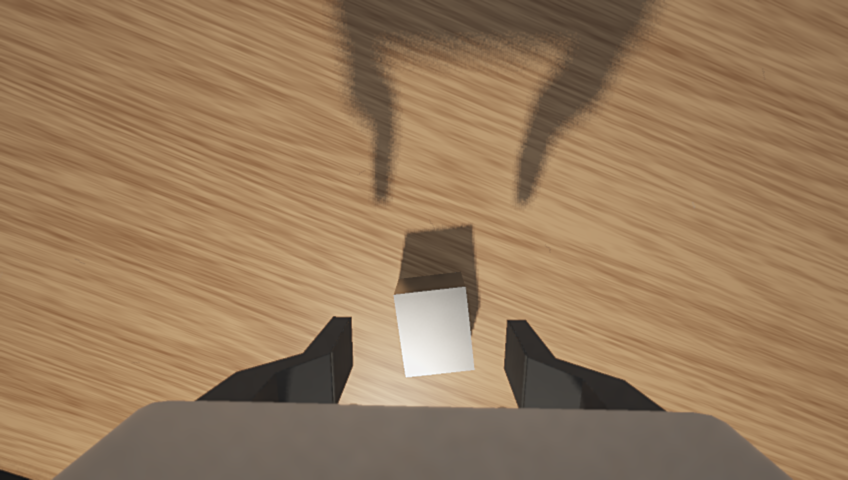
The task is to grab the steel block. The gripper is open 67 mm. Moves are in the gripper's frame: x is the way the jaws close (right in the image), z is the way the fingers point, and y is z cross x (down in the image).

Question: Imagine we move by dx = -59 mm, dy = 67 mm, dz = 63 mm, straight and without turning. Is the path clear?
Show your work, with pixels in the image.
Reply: Path of the gripper's tip: (428, 342) to (339, 385)
Height above the table: 61 mm to -2 mm
After 59 mm, a finger hits the steel block at (430, 373).
Answer: No.
